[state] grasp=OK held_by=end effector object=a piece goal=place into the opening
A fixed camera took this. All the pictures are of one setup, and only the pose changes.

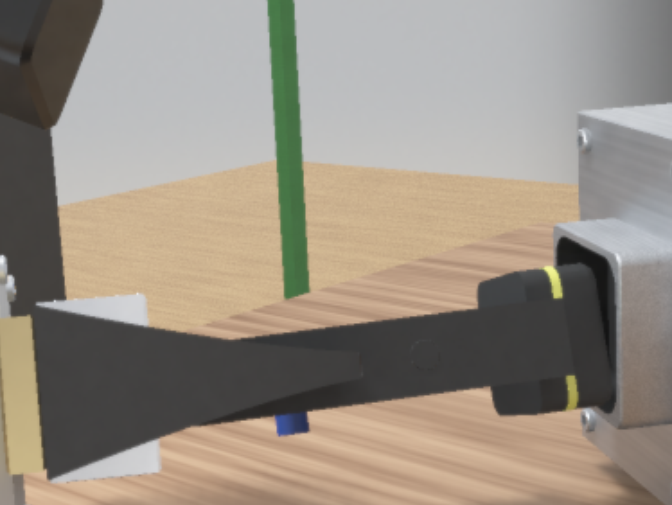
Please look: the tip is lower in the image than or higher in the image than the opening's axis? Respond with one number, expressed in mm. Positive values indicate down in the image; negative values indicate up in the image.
2.4
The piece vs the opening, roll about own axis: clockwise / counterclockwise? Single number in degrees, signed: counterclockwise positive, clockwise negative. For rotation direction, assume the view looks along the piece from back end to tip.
18

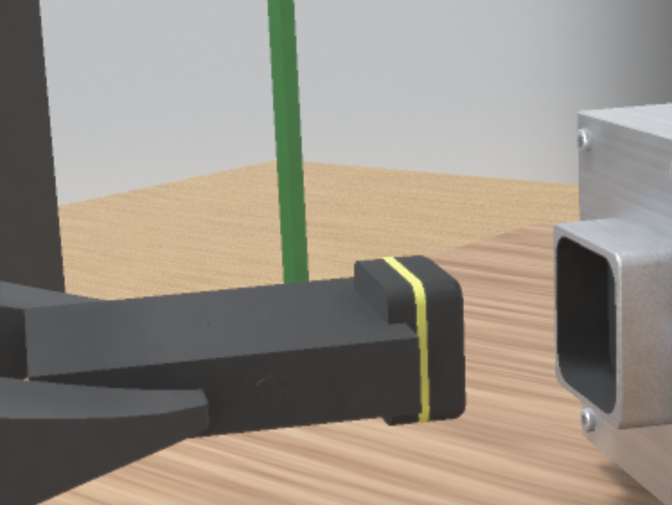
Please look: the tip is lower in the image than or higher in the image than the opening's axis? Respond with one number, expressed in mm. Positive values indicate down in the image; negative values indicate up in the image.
-0.6
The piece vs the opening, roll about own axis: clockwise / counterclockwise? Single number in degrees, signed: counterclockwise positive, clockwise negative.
-1

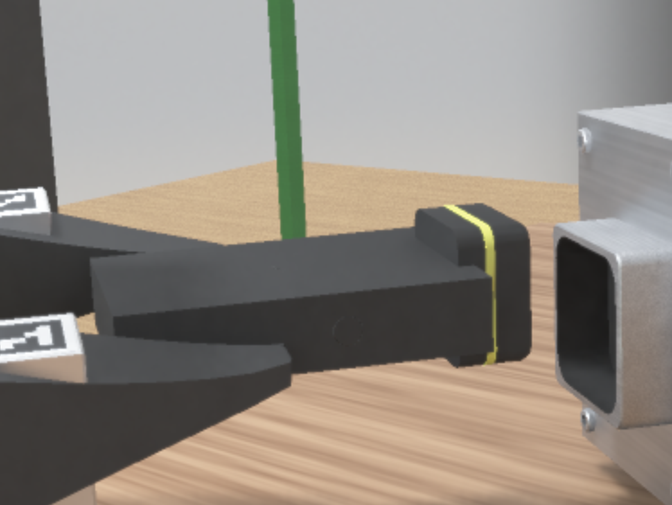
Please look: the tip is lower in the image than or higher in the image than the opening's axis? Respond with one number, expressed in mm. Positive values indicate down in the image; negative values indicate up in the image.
-9.7
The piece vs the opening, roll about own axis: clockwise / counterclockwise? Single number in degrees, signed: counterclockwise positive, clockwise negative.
-1

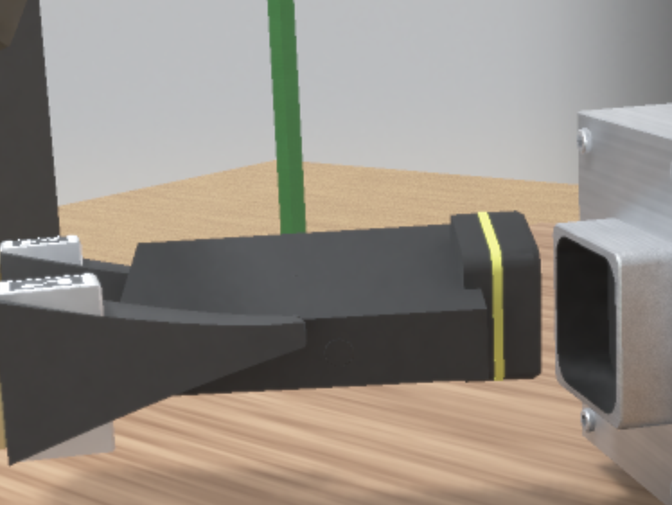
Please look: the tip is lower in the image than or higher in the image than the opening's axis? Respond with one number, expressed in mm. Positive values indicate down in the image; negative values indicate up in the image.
-6.7
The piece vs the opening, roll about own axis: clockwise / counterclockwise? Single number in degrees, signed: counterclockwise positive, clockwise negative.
-8

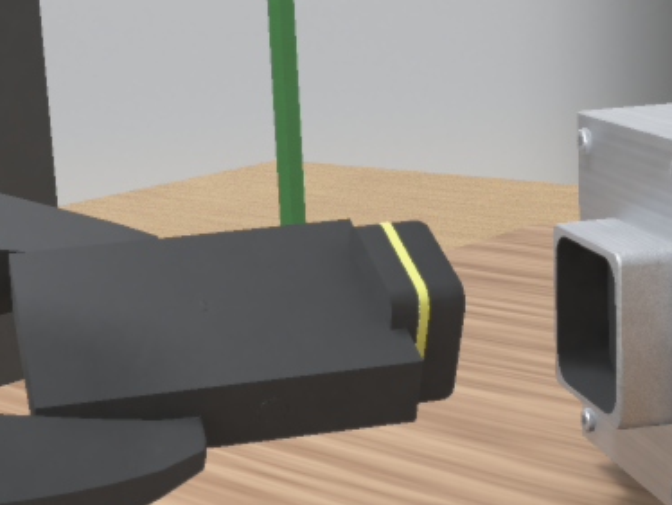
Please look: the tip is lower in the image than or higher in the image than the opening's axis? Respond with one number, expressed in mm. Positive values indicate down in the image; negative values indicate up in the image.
-5.5
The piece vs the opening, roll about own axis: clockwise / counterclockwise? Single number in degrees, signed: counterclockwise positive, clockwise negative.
-23

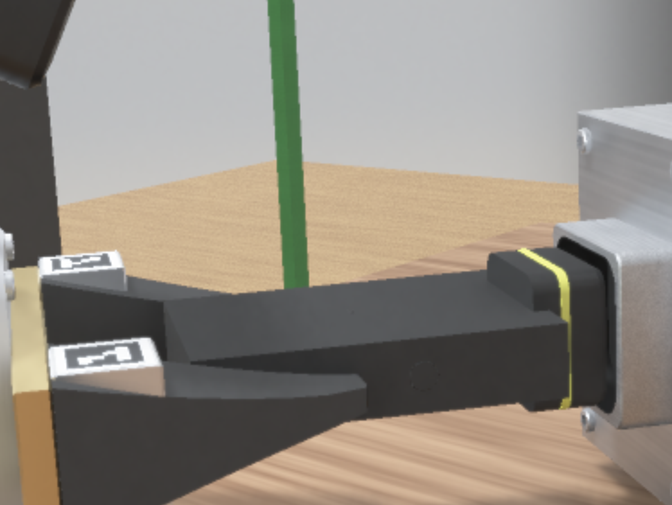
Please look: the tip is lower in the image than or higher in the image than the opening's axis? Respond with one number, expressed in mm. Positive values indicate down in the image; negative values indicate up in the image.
0.0
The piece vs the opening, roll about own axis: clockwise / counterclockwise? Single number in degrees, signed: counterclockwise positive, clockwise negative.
0

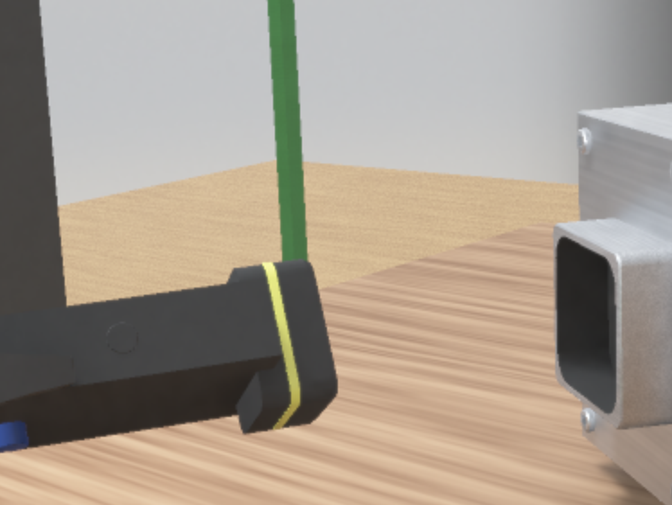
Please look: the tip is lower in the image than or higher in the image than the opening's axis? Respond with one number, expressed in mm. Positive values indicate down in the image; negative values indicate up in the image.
-1.6
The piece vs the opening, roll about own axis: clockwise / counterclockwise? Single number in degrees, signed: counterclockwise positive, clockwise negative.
30

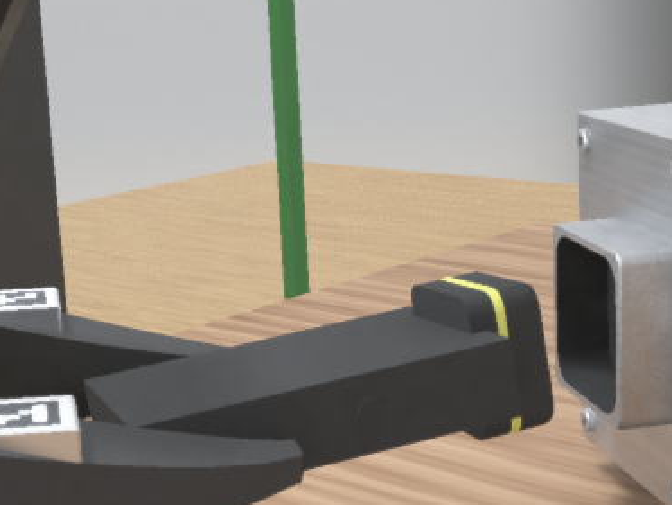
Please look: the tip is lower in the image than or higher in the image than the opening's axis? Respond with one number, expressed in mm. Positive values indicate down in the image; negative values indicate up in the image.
2.6
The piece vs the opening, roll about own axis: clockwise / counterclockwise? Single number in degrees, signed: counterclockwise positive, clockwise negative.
5
